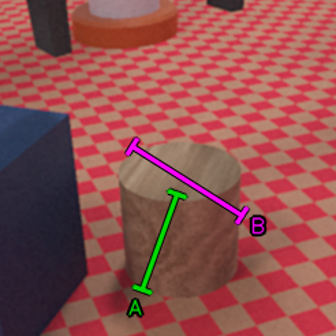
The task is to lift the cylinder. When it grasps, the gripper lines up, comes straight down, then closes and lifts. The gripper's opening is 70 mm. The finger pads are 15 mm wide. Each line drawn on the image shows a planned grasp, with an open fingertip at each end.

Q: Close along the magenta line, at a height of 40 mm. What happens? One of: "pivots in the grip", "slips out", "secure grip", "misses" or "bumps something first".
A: secure grip
